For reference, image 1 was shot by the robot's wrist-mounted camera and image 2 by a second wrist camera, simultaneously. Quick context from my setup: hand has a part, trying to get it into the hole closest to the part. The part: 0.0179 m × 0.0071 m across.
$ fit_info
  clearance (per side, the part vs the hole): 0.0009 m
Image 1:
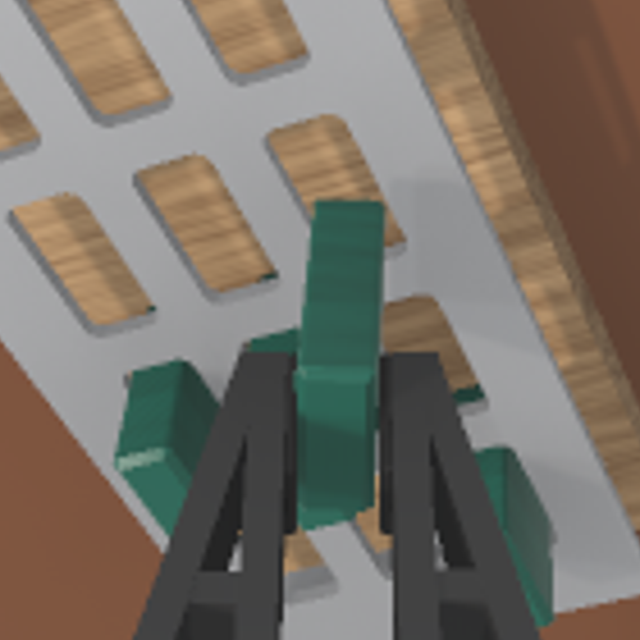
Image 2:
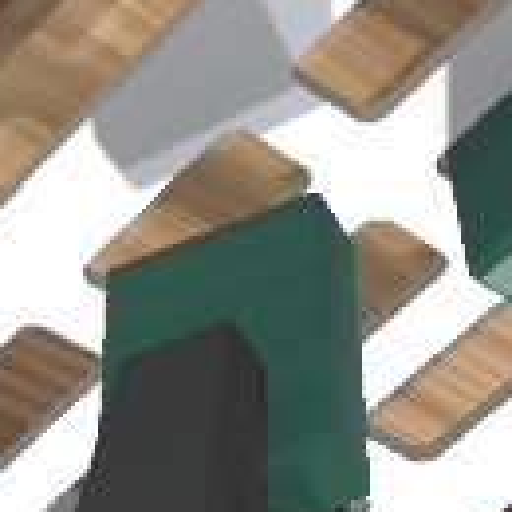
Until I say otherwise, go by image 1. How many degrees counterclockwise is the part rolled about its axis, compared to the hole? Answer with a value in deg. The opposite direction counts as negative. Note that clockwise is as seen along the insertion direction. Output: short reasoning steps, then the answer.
Across its leading end, its midline runs from (323, 263) to (375, 265)
Matched to the hole, that would run from (325, 271) to (373, 257)
So it's rolled about 23° clockwise
Answer: -23
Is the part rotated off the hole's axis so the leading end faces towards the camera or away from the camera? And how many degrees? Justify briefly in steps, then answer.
Leading end at (349, 264)
20 mm back along its center line: (339, 402)
If it were straight, that would be at (336, 408)
The difference has a component of 6.3 px towards the camera
At about 7.56 px/mm, that's 6.3 / 7.56 = 0.8 mm
Its tail end leans asin(0.8 / 20) = 2° that way, so its leading end points away from the camera
Answer: Away, 2°
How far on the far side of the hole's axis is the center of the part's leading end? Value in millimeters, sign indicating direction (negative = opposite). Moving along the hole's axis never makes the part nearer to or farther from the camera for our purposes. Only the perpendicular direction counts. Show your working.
Image 1: leading end at (349, 264), hole at (337, 195)
Image 2: leading end at (230, 253), hole at (196, 226)
Let g be the gap along the axis, d the offset away from image 1's camera, and s the offset to the right in image 1
s ≈ 1.9 mm
In image 1 it looks 6.8 mm out along the axis: 0.63 g + 0.77 d - 0.01 s = 6.8
In image 2 it looks 2.1 mm out along the axis: 0.66 g - 0.28 d - 0.7 s = 2.1
Solving: g = 6.6 mm, d = 3.4 mm
Answer: 3.4
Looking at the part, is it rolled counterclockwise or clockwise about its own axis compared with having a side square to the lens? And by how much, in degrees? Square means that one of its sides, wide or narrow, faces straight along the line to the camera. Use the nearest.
Counterclockwise, 3°
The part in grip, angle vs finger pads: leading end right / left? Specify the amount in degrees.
Right, 3°
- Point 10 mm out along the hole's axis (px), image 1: (330, 259)
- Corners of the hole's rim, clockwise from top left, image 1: (256, 134), (339, 109), (413, 252), (335, 274)
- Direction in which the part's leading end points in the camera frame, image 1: [0.00, -0.63, 0.77]
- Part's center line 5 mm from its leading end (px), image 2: (230, 299)
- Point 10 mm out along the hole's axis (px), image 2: (200, 315)
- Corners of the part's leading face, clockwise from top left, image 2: (119, 266), (311, 192), (342, 240), (152, 311)
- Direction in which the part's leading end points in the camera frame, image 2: [-0.06, -0.68, 0.73]
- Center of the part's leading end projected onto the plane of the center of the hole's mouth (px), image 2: (226, 196)
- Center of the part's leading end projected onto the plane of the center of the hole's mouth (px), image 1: (352, 222)
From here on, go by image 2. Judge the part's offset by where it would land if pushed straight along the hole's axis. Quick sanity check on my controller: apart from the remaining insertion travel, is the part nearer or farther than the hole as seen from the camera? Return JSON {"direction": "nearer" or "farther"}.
{"direction": "nearer"}
